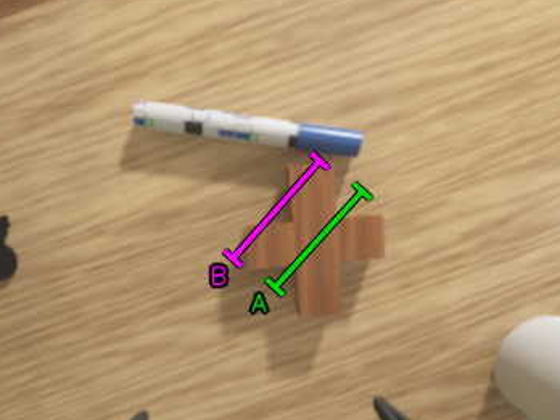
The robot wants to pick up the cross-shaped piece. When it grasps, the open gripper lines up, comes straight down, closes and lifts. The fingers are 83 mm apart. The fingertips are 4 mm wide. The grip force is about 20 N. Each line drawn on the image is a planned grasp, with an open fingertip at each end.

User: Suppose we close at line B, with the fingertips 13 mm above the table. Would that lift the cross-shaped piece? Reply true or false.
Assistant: false
